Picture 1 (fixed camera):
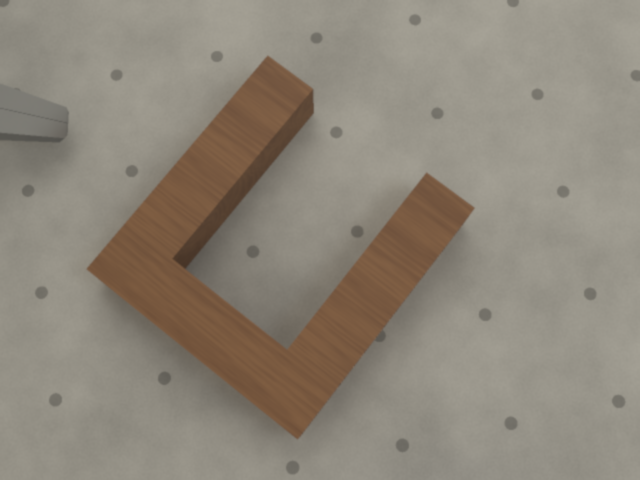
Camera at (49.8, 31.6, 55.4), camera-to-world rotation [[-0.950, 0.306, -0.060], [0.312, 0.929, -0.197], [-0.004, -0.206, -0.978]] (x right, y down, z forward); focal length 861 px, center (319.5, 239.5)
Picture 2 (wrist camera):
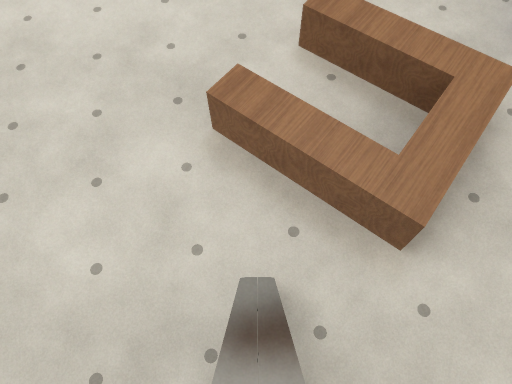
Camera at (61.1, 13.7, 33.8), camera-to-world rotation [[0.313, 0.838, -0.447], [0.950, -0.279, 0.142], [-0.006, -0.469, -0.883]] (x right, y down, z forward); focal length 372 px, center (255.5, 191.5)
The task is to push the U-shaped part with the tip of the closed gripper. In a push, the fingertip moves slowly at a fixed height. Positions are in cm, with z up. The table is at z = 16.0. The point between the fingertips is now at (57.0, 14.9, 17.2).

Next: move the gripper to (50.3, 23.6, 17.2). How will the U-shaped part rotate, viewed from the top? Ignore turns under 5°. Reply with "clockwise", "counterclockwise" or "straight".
straight

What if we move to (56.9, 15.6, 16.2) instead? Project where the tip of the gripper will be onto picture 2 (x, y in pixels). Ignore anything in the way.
(268, 281)
